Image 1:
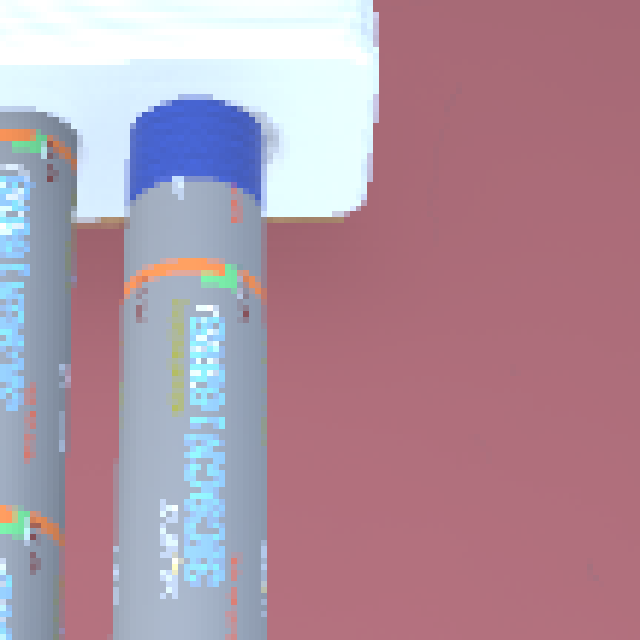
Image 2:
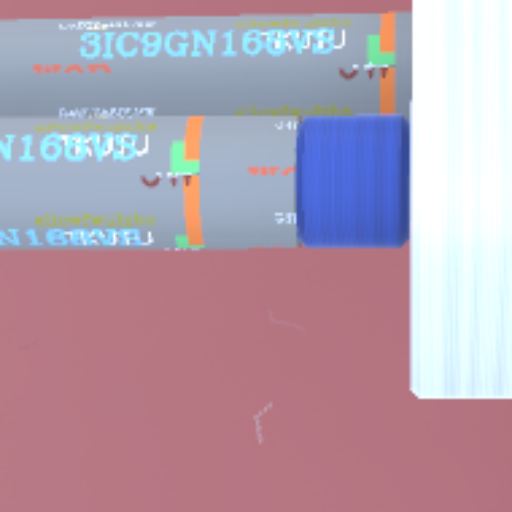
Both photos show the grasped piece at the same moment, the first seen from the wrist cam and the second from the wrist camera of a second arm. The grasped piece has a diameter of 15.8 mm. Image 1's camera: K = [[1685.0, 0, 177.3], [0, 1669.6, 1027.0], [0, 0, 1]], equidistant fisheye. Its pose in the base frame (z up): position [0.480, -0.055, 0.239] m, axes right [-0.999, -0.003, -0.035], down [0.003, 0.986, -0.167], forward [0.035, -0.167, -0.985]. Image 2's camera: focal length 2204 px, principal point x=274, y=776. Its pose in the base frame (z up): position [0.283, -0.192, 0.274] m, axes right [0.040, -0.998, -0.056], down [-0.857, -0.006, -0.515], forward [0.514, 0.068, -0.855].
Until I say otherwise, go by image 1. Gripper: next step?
Shift the grasped piece 1.6 mm right and 3.3 mm away from the camera. Then guide it straight in.
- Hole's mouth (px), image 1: x=210, y=148
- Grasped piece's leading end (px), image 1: x=196, y=133
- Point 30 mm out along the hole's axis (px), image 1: x=211, y=348
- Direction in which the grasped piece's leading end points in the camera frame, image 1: [0.02, -0.99, 0.17]
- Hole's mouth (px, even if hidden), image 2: x=411, y=211
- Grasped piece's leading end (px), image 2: x=409, y=182
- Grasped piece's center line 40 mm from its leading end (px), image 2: x=85, y=183
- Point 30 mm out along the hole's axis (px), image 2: x=169, y=214
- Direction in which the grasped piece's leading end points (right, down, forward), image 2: [1.00, 0.02, -0.08]
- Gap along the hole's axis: 0.2 mm
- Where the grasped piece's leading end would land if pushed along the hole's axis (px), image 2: x=411, y=182
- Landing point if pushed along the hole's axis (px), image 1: x=196, y=131

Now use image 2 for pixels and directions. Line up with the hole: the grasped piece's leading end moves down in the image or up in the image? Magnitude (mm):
Down, 3.5 mm

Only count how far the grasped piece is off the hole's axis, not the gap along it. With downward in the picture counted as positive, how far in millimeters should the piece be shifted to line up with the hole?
+3.5 mm
